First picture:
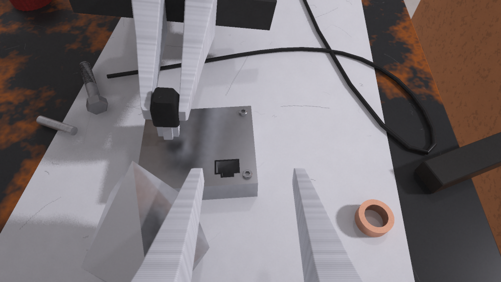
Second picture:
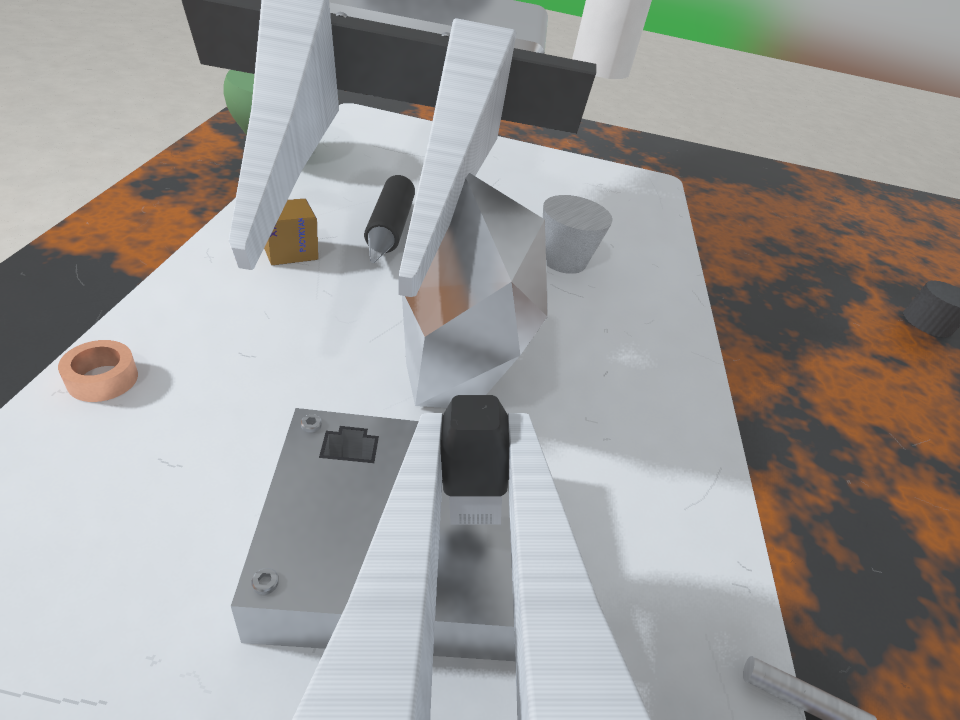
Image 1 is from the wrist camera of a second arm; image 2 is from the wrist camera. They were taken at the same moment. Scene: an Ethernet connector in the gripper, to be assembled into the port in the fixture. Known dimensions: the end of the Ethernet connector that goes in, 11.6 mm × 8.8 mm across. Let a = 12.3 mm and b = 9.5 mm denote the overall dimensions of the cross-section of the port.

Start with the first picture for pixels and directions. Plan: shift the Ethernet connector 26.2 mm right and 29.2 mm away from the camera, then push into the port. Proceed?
No. That move goes the wrong way. Swing the Ethernet connector's rear end 8° left and 5° away from the camera, pivoting on its tip. Move the Ethernet connector 26.2 mm right and 29.2 mm towards the camera. Then push it straight in.
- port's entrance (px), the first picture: (227, 166)
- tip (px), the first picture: (169, 131)
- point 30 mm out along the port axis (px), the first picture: (222, 136)
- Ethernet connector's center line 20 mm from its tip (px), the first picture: (166, 111)
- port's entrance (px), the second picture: (349, 446)
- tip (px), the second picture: (475, 513)
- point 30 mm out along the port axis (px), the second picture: (350, 364)
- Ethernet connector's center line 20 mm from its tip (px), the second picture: (475, 456)
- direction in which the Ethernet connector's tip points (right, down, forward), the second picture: [0.00, 0.77, 0.64]
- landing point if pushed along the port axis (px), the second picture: (471, 529)
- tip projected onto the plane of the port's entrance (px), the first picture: (172, 138)
